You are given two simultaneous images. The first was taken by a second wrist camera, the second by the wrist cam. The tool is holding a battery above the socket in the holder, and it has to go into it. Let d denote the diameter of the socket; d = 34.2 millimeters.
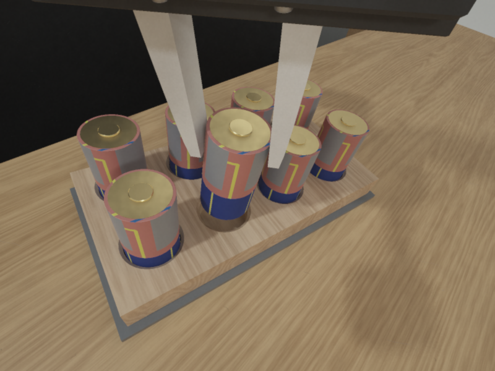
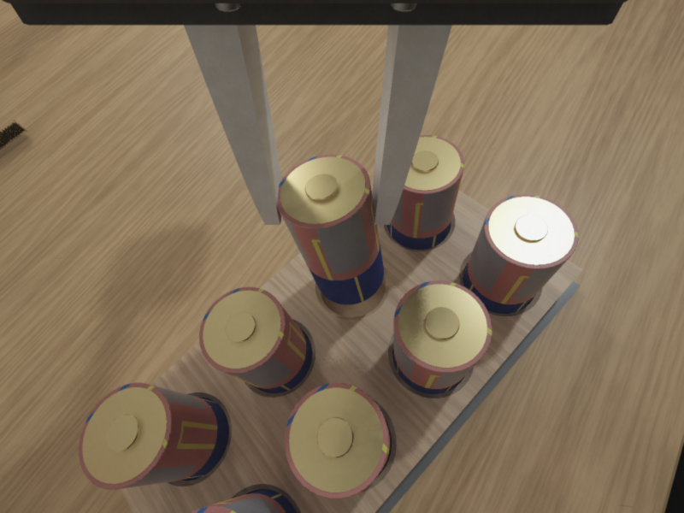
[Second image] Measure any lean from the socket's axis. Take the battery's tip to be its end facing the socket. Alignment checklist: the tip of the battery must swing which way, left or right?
left
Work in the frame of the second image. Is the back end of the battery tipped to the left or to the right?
left
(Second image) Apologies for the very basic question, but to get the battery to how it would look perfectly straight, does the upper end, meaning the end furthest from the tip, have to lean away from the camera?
No
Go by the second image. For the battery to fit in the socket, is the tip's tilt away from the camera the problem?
No
